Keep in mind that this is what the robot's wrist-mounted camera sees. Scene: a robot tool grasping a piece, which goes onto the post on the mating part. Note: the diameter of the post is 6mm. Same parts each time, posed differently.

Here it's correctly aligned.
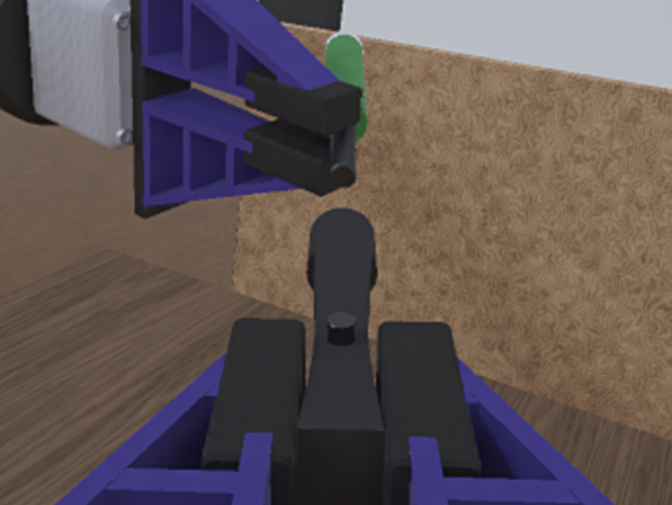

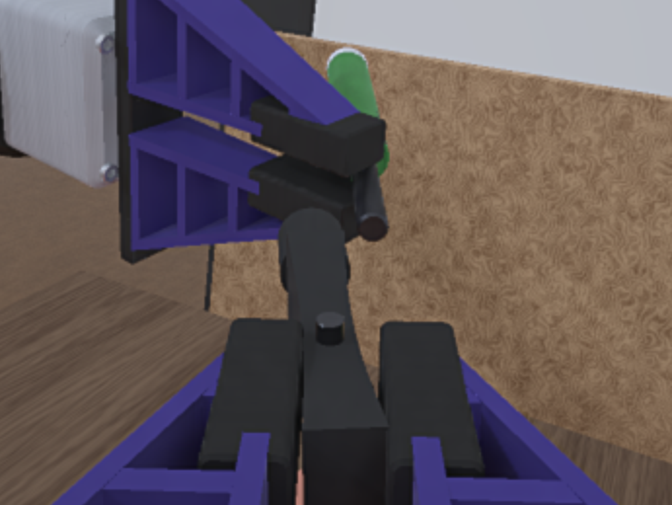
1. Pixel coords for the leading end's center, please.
(310, 237)
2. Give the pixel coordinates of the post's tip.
(373, 228)
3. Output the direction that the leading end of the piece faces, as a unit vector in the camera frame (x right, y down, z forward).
[-0.06, -0.29, 0.95]
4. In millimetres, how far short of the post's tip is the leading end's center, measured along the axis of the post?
2 mm
